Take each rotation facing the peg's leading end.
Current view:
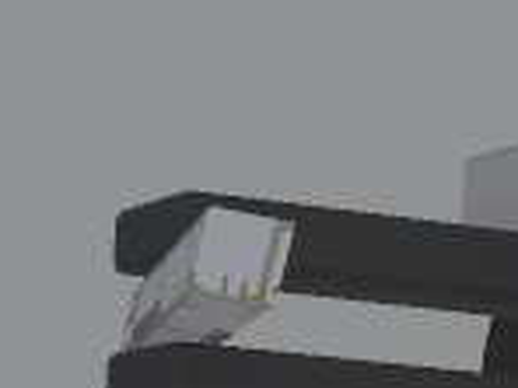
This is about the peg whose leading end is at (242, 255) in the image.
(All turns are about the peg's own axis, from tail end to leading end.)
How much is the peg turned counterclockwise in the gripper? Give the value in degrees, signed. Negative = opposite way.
-10

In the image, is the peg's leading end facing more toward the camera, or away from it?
Toward
